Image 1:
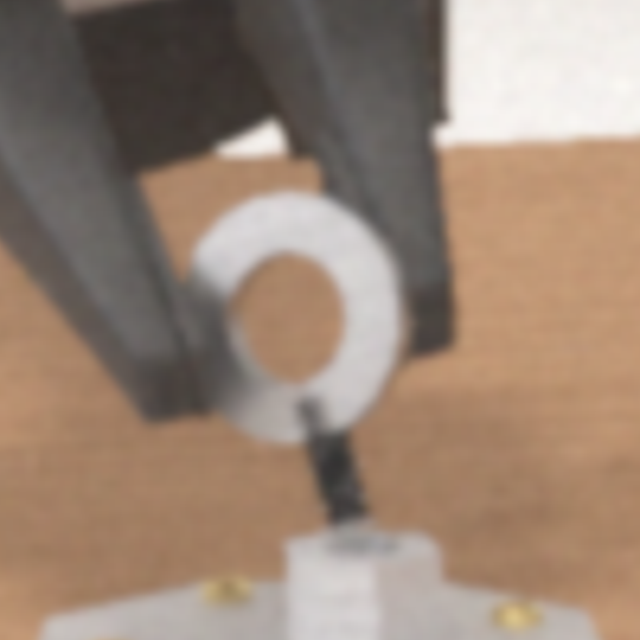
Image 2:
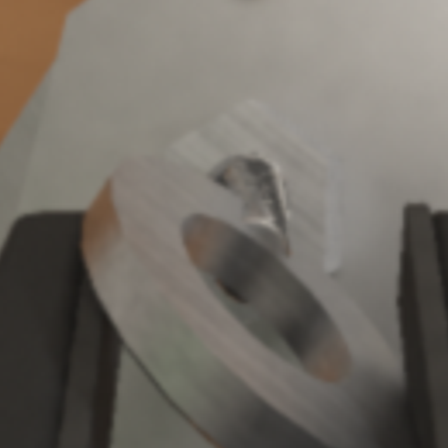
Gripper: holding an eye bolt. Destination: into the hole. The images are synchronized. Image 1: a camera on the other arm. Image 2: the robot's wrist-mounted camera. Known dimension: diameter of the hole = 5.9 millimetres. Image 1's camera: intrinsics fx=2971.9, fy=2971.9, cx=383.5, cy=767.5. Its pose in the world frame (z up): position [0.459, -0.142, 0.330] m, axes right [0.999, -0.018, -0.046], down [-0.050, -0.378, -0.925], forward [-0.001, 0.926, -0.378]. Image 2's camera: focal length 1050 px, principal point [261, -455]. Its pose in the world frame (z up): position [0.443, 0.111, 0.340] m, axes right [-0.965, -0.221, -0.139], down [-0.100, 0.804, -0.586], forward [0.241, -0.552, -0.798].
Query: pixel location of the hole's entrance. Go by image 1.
[362, 546]
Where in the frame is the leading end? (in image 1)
[351, 529]
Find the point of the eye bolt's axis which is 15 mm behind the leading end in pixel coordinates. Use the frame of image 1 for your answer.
[306, 363]
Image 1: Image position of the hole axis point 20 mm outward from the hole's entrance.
[360, 319]
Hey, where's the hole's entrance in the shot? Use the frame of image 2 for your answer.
[241, 209]
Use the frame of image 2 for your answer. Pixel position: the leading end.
[253, 189]
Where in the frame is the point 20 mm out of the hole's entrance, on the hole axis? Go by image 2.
[167, 219]
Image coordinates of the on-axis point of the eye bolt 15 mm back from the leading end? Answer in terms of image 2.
[251, 284]
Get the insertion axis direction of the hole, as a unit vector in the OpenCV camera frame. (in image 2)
[0.20, 0.50, 0.84]
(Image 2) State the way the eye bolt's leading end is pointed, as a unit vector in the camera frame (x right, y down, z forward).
[0.00, 0.22, 0.97]
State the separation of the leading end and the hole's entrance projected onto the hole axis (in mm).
2 mm
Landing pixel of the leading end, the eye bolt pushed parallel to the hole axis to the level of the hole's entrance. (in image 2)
[258, 189]
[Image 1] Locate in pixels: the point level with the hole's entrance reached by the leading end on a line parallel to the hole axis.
[351, 550]
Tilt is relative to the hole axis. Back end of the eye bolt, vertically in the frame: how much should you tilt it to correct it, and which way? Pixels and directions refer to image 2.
18°, up
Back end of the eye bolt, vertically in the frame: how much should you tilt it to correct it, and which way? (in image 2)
18°, up
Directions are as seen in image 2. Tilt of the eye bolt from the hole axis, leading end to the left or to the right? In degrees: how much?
left, 11°
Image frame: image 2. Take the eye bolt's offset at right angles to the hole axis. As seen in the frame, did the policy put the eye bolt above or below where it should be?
Above
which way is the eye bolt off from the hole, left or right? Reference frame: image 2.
right
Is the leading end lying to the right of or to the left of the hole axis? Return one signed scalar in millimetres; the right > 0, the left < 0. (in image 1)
-1
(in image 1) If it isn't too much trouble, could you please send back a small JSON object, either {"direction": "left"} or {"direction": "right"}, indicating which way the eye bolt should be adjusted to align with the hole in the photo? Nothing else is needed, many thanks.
{"direction": "right"}
